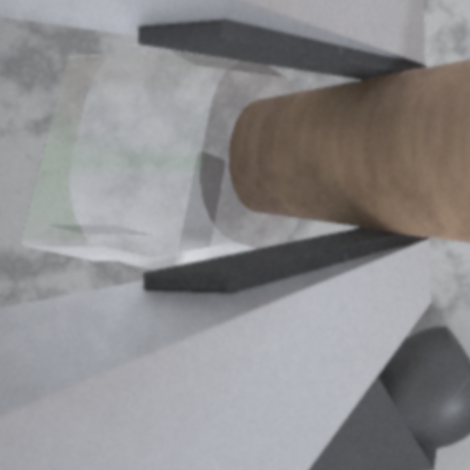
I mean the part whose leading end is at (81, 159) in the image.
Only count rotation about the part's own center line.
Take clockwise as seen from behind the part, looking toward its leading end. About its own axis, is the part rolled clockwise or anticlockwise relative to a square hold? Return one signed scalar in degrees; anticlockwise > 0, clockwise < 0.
-17
